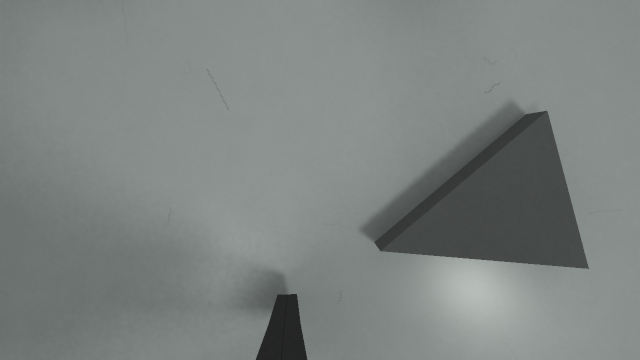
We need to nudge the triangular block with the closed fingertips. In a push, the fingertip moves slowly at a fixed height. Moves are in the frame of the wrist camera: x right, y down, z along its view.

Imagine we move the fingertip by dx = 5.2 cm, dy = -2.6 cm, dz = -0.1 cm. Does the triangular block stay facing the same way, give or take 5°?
No.

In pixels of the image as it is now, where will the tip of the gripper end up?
[425, 236]

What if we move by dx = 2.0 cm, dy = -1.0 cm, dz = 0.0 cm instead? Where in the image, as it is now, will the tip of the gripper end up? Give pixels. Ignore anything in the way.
[340, 279]

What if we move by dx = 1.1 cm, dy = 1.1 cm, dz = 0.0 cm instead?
[317, 334]

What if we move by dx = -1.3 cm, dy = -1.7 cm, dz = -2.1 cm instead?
[241, 274]

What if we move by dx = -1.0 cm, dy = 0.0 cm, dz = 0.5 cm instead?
[264, 300]
